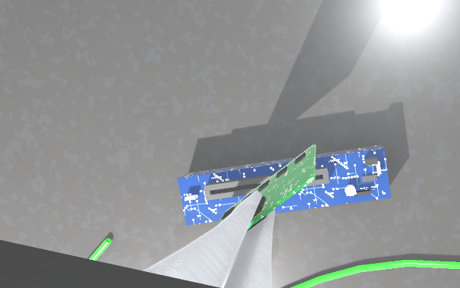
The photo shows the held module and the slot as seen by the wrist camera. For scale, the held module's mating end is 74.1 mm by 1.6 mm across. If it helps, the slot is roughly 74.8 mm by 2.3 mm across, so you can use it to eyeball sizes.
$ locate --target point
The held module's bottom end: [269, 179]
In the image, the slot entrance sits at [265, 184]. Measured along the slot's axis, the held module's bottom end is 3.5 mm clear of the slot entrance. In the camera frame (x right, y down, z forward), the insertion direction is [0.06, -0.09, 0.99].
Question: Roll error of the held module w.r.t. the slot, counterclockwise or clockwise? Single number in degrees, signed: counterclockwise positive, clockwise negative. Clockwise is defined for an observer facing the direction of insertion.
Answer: 29
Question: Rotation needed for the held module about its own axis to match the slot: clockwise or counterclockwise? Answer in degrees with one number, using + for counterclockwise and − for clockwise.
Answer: -29
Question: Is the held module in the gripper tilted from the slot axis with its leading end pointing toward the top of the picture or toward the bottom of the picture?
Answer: Up
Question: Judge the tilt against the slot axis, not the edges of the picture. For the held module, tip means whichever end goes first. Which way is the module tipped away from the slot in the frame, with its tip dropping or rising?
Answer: rising
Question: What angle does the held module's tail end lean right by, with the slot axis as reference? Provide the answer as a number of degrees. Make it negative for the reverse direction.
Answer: 2
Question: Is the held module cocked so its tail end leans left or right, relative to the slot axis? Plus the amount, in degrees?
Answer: Right, 2 degrees
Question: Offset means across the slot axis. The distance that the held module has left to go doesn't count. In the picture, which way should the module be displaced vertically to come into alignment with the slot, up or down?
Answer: Down
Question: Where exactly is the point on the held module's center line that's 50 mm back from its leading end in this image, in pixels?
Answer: [255, 210]
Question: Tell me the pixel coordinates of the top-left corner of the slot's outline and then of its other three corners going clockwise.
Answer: [211, 190], [320, 174], [321, 178], [212, 194]
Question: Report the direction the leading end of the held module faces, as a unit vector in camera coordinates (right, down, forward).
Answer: [0.02, -0.19, 0.98]
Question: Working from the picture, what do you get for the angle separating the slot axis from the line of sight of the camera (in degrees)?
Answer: 17 degrees
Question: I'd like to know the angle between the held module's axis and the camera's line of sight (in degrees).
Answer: 20 degrees
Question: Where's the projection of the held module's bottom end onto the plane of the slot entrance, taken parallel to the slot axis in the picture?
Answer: [270, 177]
